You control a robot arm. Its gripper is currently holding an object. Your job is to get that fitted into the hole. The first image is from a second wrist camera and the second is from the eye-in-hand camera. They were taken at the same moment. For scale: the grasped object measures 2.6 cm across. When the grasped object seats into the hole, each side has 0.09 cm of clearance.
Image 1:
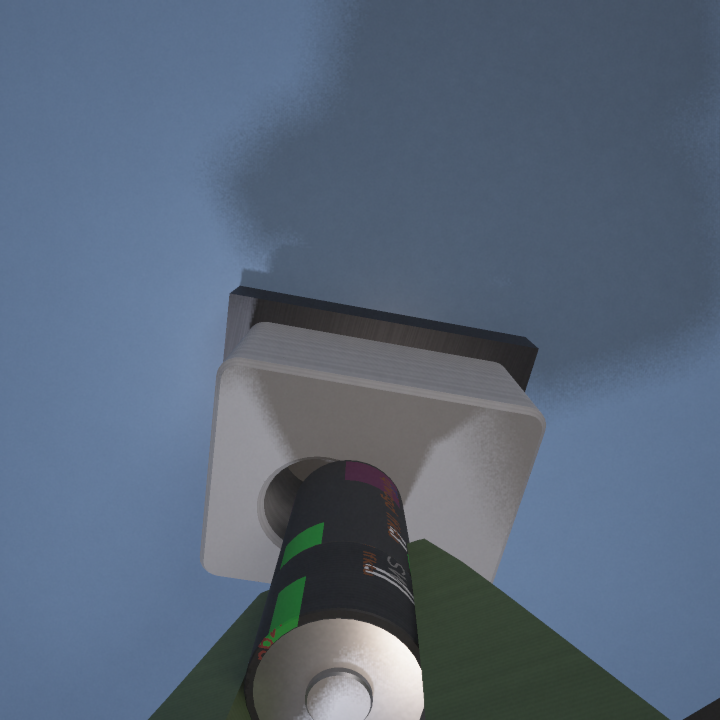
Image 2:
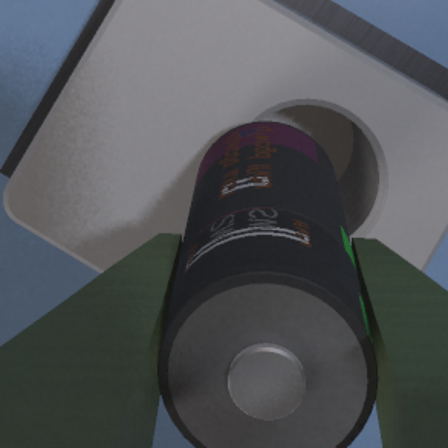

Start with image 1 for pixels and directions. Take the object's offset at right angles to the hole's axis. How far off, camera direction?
4 mm too close to the camera.

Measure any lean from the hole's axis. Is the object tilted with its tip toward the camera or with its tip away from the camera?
It's tilted 8° with its tip away from the camera.

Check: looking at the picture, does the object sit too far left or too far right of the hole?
Too far right

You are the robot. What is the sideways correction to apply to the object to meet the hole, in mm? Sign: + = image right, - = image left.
-7 mm
